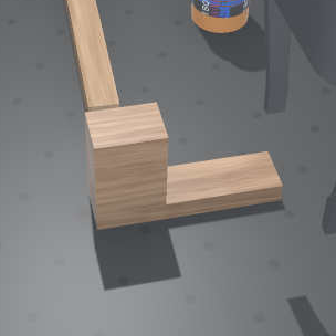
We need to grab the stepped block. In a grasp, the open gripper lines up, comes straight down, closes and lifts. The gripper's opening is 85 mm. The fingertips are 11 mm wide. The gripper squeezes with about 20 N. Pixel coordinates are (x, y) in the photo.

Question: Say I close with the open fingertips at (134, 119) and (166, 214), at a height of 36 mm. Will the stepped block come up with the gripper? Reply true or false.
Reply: true
